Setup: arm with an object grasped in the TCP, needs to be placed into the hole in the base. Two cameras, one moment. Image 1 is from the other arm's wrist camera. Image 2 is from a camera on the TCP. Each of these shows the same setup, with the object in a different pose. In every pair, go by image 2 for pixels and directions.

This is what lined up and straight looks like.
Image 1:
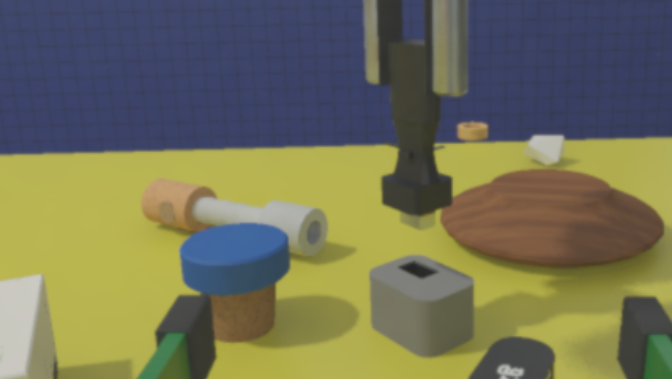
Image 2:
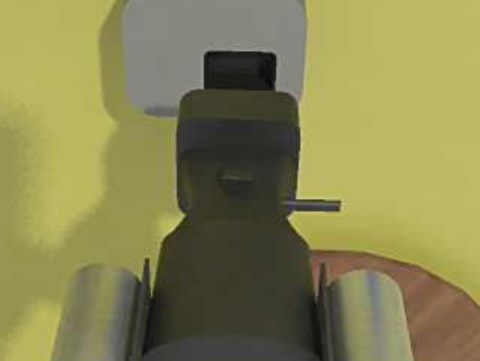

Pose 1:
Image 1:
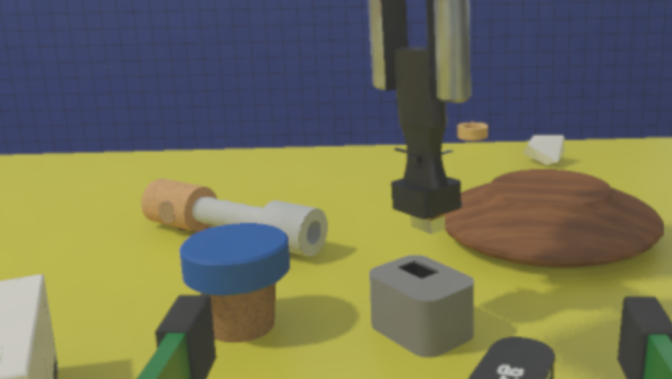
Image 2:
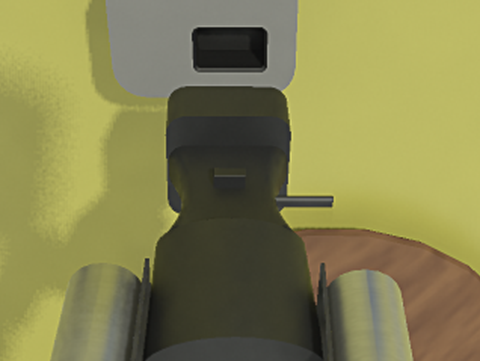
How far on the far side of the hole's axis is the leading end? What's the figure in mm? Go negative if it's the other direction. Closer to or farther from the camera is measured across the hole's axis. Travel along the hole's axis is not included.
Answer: 4.6

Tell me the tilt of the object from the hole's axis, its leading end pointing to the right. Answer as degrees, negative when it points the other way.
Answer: -2.2

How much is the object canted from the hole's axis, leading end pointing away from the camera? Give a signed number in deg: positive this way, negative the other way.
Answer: 0.9

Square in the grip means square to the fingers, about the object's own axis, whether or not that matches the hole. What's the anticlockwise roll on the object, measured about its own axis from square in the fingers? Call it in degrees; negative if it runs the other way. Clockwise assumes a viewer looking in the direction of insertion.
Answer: 0.0

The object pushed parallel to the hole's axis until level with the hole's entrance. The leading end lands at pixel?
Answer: (227, 73)

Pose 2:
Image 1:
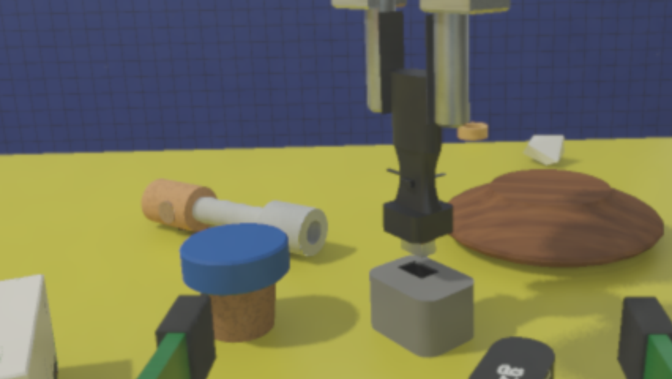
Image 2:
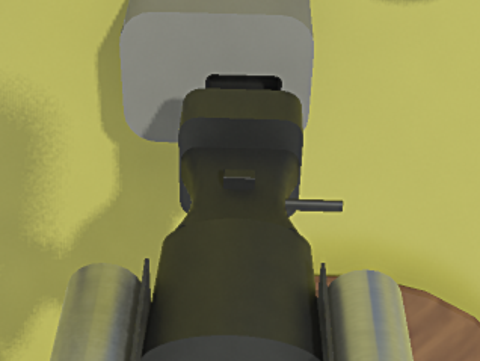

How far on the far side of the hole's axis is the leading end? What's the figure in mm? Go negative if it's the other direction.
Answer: 0.1

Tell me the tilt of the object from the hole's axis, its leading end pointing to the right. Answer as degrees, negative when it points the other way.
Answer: 0.3

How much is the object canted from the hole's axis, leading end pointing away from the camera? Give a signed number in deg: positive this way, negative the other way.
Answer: -0.1

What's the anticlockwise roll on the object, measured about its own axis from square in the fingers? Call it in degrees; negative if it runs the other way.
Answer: 0.0

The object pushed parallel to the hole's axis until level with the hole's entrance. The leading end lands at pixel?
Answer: (242, 98)
